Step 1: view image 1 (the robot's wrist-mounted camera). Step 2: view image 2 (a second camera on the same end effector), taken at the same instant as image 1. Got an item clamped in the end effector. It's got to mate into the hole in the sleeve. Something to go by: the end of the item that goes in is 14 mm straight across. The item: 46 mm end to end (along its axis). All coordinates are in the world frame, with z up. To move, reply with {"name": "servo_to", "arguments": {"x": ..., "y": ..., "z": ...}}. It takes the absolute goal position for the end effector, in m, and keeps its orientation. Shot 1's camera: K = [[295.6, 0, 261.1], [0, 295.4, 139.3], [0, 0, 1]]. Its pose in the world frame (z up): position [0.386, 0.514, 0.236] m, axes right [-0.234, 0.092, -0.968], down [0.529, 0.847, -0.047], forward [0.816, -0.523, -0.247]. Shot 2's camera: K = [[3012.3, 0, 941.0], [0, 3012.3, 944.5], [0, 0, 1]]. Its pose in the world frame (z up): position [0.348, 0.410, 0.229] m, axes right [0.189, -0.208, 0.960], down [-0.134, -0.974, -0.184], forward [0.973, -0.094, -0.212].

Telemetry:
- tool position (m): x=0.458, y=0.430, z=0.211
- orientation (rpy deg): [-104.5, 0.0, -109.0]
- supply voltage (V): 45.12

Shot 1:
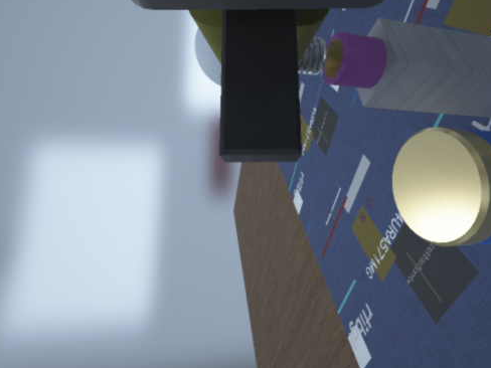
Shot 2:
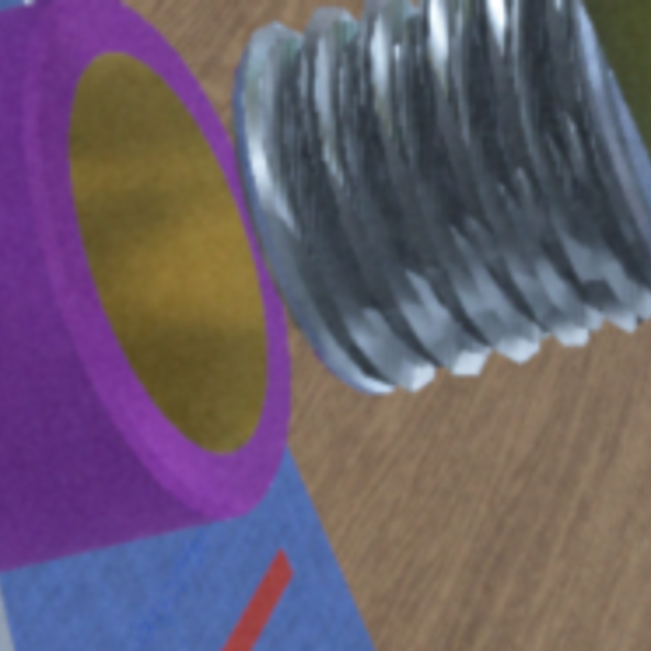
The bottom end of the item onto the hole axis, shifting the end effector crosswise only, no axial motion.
{"name": "servo_to", "arguments": {"x": 0.458, "y": 0.430, "z": 0.211}}
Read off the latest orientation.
[-104.5, 0.0, -109.0]
